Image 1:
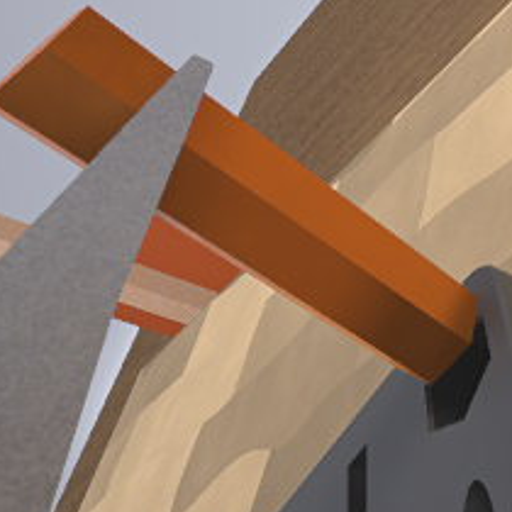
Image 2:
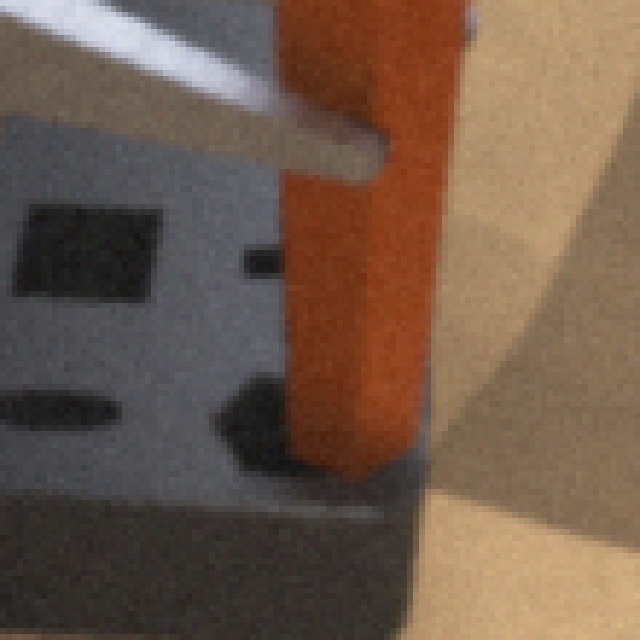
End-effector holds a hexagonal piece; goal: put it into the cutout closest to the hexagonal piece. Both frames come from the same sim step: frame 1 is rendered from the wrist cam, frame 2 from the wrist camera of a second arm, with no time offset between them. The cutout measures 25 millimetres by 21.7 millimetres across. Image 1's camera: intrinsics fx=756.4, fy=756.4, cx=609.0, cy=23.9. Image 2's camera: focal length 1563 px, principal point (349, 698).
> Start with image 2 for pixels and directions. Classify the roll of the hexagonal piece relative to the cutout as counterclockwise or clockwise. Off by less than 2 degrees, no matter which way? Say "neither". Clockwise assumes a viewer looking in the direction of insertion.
Clockwise
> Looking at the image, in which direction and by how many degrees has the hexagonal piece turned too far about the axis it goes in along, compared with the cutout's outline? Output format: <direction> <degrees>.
clockwise 22
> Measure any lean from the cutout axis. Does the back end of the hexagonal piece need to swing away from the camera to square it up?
Yes
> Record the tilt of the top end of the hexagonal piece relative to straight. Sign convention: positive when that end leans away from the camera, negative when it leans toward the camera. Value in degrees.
-13°
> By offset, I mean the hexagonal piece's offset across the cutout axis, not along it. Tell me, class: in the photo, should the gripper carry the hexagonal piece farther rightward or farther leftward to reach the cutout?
It should carry it farther leftward.
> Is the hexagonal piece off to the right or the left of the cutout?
It's off to the right.
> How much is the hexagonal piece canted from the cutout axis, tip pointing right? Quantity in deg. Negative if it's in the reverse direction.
1
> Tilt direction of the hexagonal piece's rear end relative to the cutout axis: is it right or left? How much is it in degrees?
Left, 1 degree
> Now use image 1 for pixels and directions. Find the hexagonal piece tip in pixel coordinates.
(442, 334)
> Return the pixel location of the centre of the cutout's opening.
(456, 372)
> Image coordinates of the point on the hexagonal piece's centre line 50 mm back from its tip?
(279, 223)
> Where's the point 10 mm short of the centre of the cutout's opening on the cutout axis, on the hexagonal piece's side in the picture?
(419, 359)
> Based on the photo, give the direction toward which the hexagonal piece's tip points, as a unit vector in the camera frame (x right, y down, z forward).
[0.58, 0.66, 0.47]
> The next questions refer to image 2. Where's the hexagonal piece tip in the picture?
(349, 417)
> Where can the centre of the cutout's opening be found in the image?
(287, 424)
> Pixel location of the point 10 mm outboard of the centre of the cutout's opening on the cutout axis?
(287, 383)
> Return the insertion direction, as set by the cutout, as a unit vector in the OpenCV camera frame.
[-0.04, 0.54, 0.84]
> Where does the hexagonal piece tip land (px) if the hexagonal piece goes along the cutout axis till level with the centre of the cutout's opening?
(349, 428)
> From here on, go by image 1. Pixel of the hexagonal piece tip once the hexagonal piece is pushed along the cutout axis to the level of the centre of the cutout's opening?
(451, 338)
